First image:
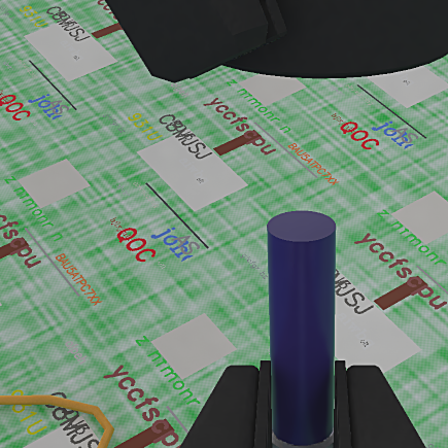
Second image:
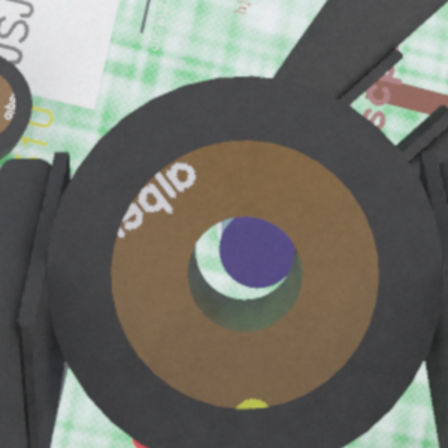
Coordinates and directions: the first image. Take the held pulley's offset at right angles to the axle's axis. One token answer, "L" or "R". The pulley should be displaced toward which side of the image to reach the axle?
L
